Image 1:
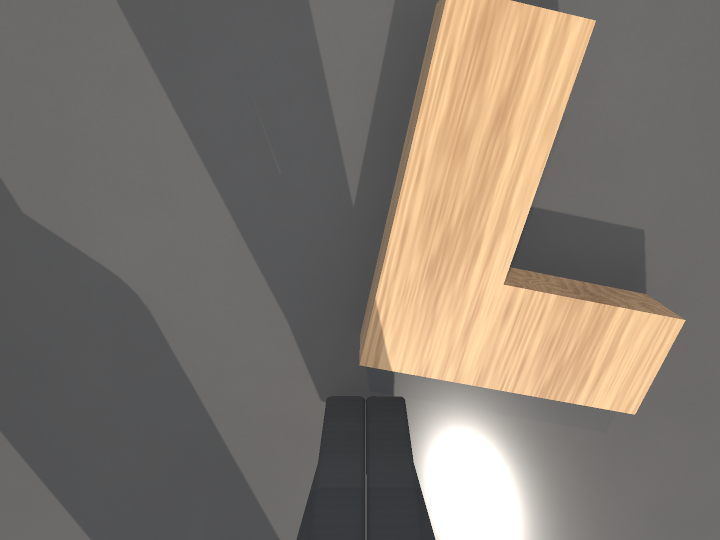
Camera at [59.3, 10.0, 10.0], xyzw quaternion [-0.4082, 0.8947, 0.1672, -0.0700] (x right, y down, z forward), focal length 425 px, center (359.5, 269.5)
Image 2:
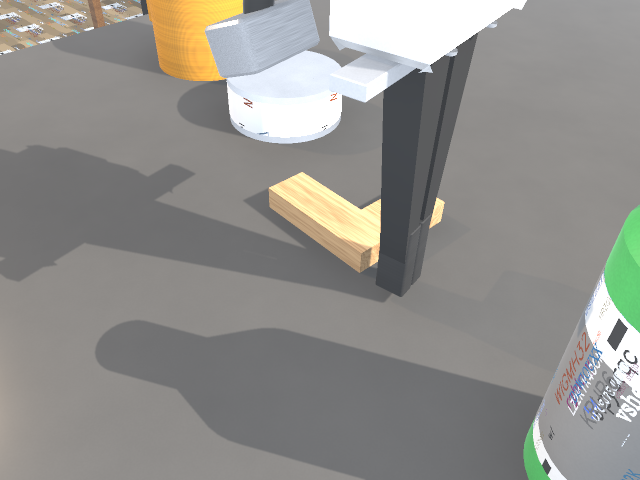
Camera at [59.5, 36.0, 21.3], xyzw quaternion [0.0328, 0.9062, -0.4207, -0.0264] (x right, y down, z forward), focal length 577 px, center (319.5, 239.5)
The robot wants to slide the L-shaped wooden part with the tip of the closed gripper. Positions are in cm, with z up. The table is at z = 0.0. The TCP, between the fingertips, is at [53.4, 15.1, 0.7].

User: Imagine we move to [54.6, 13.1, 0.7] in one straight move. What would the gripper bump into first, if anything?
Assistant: The L-shaped wooden part

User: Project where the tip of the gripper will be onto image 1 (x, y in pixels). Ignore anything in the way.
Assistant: [396, 347]

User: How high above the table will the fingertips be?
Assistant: 0.7 cm

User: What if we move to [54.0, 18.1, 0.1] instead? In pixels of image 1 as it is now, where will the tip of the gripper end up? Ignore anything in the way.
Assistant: [273, 446]
